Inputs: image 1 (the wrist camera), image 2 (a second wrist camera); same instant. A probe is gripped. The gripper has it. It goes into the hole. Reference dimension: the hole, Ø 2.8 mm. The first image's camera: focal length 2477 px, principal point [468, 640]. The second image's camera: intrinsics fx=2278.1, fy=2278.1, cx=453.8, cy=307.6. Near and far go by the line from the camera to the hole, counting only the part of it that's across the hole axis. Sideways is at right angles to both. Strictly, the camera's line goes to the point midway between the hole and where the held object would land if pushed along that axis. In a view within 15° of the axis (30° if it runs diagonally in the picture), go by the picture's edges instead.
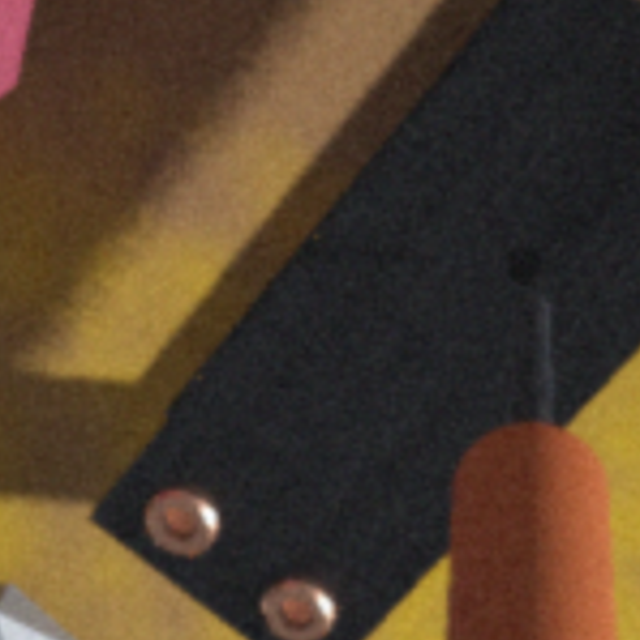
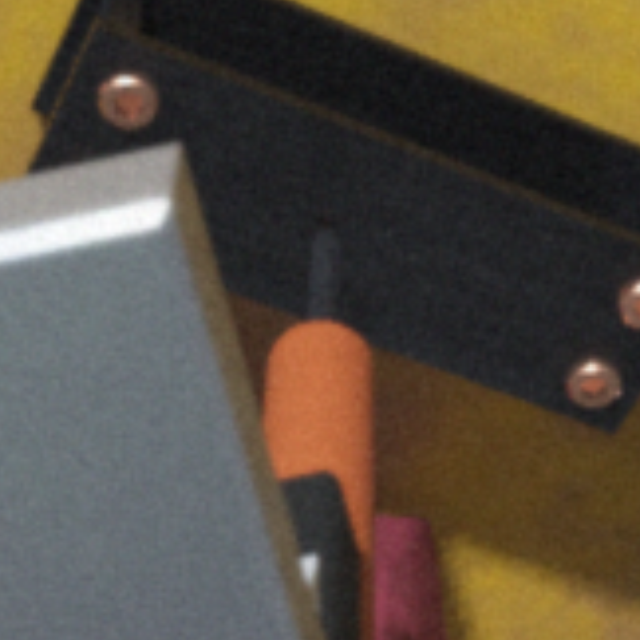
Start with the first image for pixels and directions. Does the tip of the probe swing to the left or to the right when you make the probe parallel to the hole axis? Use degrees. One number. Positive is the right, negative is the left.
10
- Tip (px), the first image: [530, 289]
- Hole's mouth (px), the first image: [523, 265]
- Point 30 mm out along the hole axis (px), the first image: [430, 456]
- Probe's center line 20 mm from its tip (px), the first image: [530, 423]
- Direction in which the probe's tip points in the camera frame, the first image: [0.02, -0.52, 0.85]
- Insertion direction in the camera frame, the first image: [0.19, -0.49, 0.85]
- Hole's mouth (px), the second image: [328, 217]
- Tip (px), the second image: [326, 230]
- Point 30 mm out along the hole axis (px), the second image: [330, 411]
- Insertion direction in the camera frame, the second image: [-0.05, -0.58, 0.81]
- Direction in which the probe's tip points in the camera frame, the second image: [-0.04, -0.43, 0.90]
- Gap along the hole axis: 4 mm
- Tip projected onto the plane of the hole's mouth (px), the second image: [326, 207]
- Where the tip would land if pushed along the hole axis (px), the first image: [540, 267]

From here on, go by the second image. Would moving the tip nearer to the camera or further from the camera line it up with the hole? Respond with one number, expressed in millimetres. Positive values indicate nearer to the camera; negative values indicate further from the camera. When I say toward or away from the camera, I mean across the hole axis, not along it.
-1

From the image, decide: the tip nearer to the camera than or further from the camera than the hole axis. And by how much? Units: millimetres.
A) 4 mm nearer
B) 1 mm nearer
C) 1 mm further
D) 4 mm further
B
